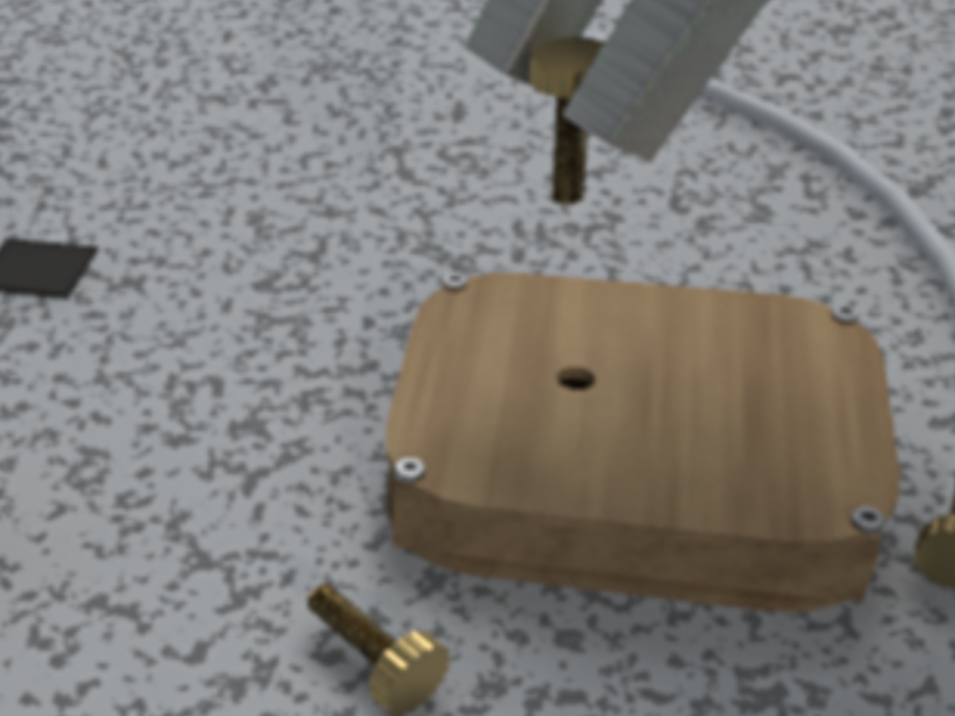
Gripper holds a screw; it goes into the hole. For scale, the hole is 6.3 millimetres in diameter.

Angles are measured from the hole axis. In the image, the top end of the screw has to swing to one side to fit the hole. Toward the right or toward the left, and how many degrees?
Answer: Toward the right, 2°

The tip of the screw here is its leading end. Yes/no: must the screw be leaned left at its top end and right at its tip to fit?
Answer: no

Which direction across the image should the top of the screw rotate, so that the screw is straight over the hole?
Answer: Right

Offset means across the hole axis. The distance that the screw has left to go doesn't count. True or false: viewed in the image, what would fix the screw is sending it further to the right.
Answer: True
